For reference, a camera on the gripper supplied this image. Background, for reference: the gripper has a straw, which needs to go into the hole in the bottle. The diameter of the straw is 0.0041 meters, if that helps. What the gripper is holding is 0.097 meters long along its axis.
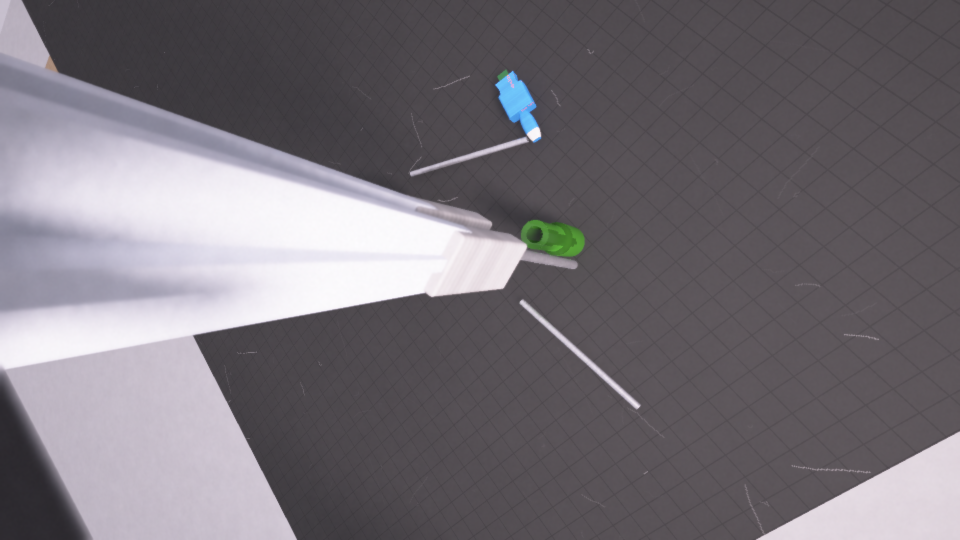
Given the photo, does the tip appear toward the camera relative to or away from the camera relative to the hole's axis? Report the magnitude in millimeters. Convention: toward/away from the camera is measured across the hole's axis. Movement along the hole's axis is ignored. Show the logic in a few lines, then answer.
Tip at [573, 264], hole at [534, 234]
Gap along the axis ≈ 7.1 mm
Pushed straight in, it lands at [577, 264]
Its miss has a component of 46.3 px toward the camera
Scale that way ≈ 1.94 px/mm
Offset = 46.3 / 1.94 = 23.9 mm
Answer: 23.9 mm toward
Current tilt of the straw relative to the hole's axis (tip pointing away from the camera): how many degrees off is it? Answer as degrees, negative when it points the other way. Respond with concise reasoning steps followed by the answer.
Tip at [573, 264]
30 mm back along its center line: [547, 259]
If it were straight, that would be at [554, 264]
The difference has a component of 8.0 px away from the camera
At about 2.35 px/mm, that's 8.0 / 2.35 = 3.4 mm
Its tail end leans asin(3.4 / 30) = 7° that way, so its tip points toward the camera
Answer: -7
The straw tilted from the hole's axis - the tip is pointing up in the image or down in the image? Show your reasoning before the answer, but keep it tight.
Tip at [573, 264]
30 mm back along its center line: [547, 259]
If it were straight, that would be at [554, 264]
The difference has a component of 3.8 px up in the image
At about 2.43 px/mm, that's 3.8 / 2.43 = 1.6 mm
Its tail end leans asin(1.6 / 30) = 3° that way, so its tip points down in the image
Answer: down
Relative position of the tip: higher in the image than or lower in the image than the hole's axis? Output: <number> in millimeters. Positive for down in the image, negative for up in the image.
+12.3
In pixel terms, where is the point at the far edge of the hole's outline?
[526, 233]
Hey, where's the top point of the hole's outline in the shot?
[535, 226]
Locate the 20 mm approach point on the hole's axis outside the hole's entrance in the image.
[520, 231]
